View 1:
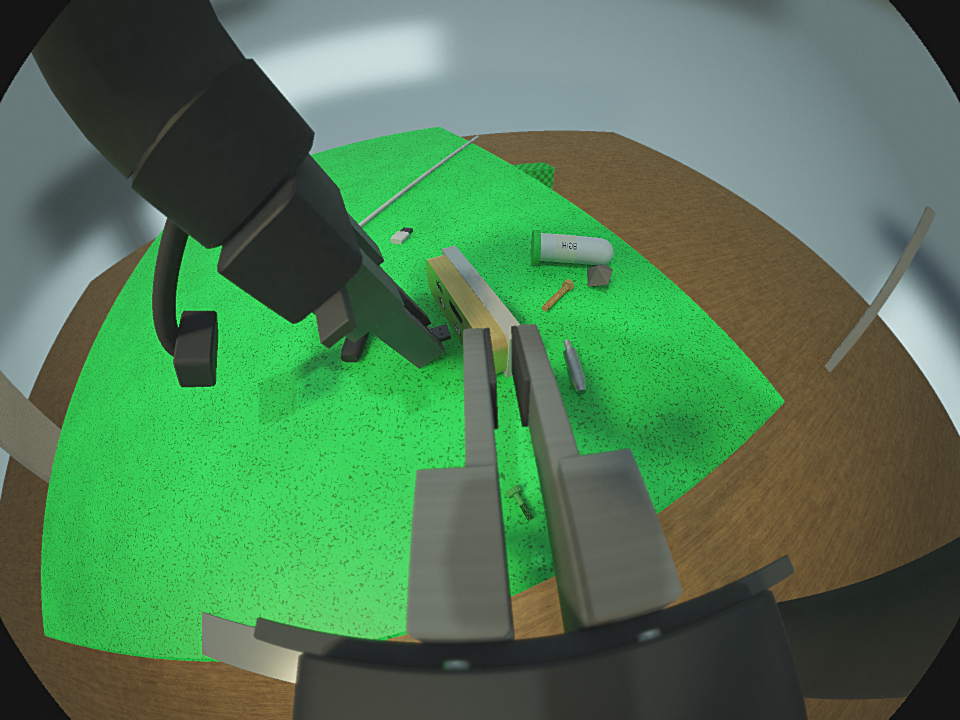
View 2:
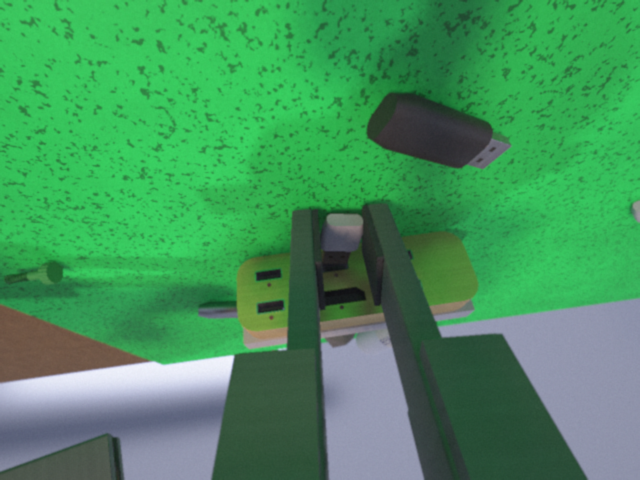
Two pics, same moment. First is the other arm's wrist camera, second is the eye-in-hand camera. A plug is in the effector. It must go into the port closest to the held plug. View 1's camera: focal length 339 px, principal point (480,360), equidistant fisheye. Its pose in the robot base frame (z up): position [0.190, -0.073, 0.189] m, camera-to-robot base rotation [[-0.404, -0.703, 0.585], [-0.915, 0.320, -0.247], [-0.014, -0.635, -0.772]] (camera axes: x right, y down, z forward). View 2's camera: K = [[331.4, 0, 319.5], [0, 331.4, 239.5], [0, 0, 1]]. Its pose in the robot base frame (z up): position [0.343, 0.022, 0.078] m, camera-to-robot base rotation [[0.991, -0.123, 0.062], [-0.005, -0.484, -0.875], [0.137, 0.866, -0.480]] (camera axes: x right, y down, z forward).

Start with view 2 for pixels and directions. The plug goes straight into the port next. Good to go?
No. Swing the plug's back end 8.2 degrees left and 8.4 degrees toward the camera, pivoting on its tip. Turn it 4.0 degrees counterclockwise, as seen from its back end. Then guide it straight in.
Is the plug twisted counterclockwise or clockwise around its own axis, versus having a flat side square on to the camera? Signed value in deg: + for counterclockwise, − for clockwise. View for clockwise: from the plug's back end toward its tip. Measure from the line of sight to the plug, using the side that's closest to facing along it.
18.0
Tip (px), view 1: (448,331)
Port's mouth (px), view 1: (457,328)
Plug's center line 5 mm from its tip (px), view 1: (442,333)
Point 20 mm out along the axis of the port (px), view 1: (431,337)
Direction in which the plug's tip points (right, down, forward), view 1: [0.95, -0.30, 0.07]
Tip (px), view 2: (334,259)
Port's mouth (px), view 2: (334,265)
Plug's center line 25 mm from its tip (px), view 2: (343,226)
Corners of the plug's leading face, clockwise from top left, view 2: (321,255), (346,255), (347,263), (322,263)
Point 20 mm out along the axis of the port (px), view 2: (334,246)
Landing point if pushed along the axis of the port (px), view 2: (334,265)
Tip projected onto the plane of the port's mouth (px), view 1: (457,328)
